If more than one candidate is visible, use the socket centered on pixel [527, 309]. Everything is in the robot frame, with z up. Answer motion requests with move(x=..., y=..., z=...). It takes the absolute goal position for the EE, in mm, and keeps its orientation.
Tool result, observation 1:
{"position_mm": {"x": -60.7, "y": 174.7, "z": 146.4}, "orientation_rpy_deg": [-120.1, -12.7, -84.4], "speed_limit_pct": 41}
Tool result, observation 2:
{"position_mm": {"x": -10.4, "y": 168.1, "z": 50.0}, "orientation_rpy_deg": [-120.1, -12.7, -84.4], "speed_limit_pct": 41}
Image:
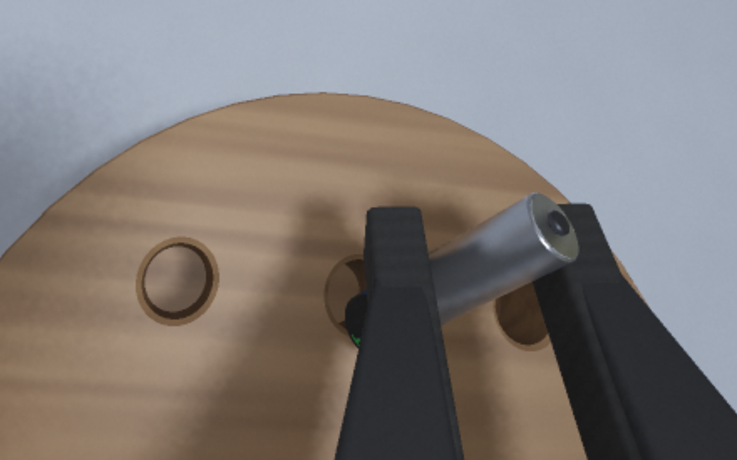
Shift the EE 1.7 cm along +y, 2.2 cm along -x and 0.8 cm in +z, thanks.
move(x=-32.4, y=185.1, z=58.0)

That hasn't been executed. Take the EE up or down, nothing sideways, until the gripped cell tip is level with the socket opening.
move(x=-10.4, y=168.1, z=47.3)

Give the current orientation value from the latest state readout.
[-120.1, -12.7, -84.4]

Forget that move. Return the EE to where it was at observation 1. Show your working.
Now at {"x": -10.4, "y": 168.1, "z": 50.0}
Move by {"x": -50.3, "y": 6.6, "z": 96.4}
x: -10.4 - 50.3 = -60.7
y: 168.1 + 6.6 = 174.7
z: 50.0 + 96.4 = 146.4
=> move(x=-60.7, y=174.7, z=146.4)
